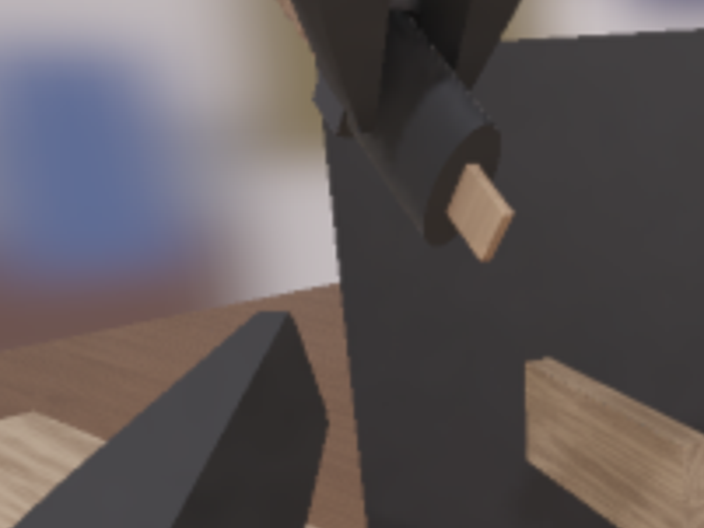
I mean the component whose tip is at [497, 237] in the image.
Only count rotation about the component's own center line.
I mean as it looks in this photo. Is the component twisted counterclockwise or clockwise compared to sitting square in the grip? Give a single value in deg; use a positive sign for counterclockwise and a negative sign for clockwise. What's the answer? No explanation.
-16
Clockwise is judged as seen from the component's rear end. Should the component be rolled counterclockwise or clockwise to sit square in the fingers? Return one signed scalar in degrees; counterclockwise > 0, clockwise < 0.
-16
